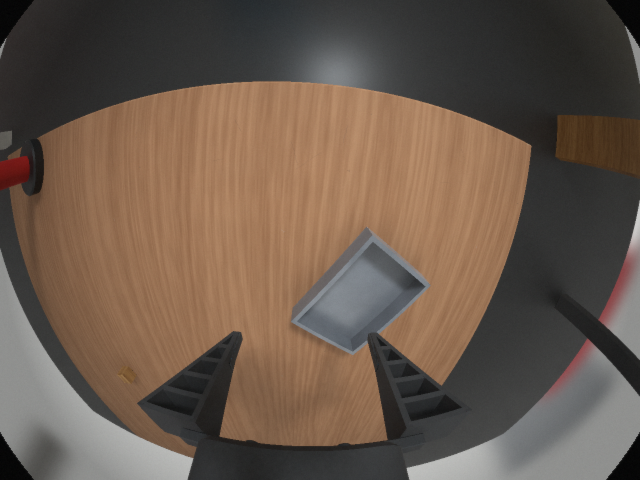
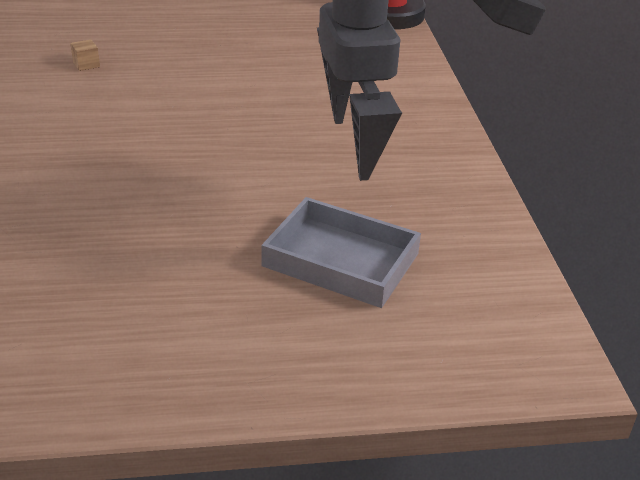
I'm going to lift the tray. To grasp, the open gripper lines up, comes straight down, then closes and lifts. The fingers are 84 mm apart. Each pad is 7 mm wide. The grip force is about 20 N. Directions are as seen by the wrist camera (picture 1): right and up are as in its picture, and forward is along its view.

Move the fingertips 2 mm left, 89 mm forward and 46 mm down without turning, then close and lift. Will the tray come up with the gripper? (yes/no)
no

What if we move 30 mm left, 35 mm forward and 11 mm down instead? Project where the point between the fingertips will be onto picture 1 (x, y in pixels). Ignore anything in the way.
(271, 332)

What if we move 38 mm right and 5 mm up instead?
(362, 330)

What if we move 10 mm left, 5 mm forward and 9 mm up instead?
(289, 322)

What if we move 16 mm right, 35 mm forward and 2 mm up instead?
(327, 318)

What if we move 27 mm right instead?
(345, 338)

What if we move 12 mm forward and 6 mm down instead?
(305, 338)

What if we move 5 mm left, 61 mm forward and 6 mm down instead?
(303, 317)

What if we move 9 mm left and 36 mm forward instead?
(296, 319)
